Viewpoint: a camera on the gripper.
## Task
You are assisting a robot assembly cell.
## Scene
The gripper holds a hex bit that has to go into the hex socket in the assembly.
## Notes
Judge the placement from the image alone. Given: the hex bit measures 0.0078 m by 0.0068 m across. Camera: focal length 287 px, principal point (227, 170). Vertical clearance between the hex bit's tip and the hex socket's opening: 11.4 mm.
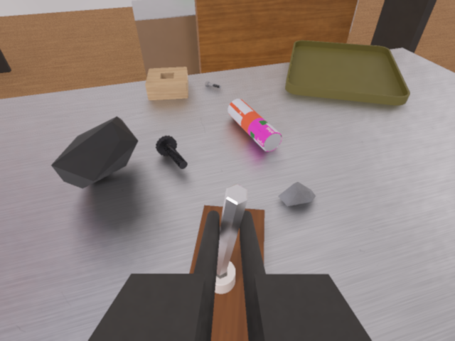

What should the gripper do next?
Swing the hex bit's upper end 5 deg left and 11 deg farther from the camera, pivoting on its tip. Twist it 6 deg clockwise, as seen from its upper end. Shift the hex bit 0.5 mm right and 4.5 mm farther from the camera. Then push it straight in.
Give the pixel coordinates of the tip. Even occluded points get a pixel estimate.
(219, 268)
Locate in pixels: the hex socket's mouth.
(221, 271)
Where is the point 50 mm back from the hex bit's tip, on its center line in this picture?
(229, 227)
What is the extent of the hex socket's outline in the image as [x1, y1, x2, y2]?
[214, 264, 227, 278]
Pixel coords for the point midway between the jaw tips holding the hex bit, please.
(229, 225)
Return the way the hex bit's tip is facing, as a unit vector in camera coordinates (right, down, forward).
[-0.09, 0.59, 0.80]
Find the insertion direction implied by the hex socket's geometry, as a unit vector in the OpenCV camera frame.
[0.01, 0.74, 0.67]
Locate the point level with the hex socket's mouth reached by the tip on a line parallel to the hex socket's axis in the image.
(220, 278)
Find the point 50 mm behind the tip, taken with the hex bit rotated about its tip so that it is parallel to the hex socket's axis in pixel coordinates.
(217, 205)
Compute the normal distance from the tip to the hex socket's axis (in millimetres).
4.5 mm
